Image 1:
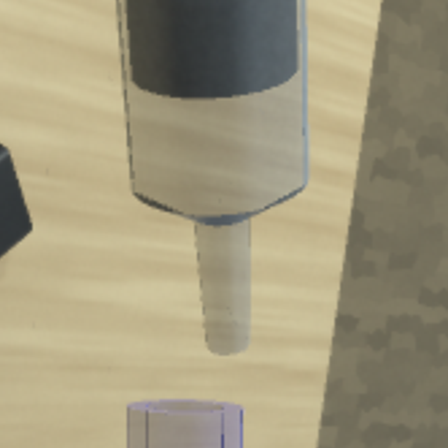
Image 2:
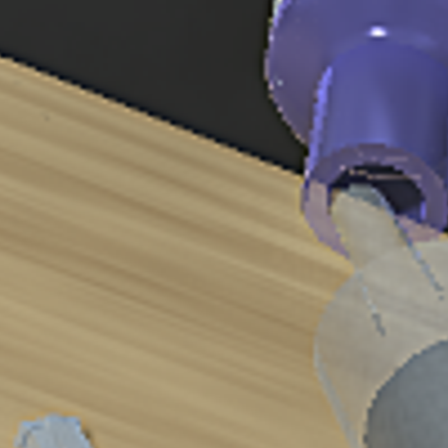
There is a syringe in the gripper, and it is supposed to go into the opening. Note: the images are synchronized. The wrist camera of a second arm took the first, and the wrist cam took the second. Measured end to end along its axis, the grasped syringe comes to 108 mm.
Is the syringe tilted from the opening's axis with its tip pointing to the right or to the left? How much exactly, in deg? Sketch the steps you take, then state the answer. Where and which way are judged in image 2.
Tip at (357, 208)
10 mm back along its center line: (399, 289)
If it were straight, that would be at (345, 295)
The difference has a component of 52.6 px to the right
At about 14.7 px/mm, that's 52.6 / 14.7 = 3.6 mm
Its back end leans asin(3.6 / 10) = 21° that way, so its tip points to the left
Final answer: left, 21°
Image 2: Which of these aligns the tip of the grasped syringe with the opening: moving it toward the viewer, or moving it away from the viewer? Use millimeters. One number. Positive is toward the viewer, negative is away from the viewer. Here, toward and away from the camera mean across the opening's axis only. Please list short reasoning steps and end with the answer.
Image 2: tip at (357, 208), opening at (375, 204)
Image 1: tip at (227, 345), opening at (185, 406)
Let g be the gap along the axis, d the offset away from image 2's camera, and s the offset to the right in image 2
s ≈ -1.2 mm
In image 2 it looks 0.5 mm out along the axis: 0.6 g + 0.8 d = 0.5
In image 1 it looks 5.6 mm out along the axis: 0.99 g + 0.05 d - 0.11 s = 5.6
Solving: g = 5.7 mm, d = -3.7 mm
Final answer: -3.7
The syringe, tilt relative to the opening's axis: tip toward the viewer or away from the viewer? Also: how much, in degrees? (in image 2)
away, 4°
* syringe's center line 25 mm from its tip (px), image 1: (214, 65)
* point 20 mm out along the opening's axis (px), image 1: (188, 180)
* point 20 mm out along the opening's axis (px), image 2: (352, 379)
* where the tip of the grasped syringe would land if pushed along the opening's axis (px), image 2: (364, 162)
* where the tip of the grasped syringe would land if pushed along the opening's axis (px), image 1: (226, 407)
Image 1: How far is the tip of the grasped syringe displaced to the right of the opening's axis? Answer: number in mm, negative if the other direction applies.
3.8
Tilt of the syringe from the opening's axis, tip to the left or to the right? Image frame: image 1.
right
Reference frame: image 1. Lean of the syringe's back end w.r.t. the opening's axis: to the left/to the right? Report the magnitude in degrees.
left, 4°
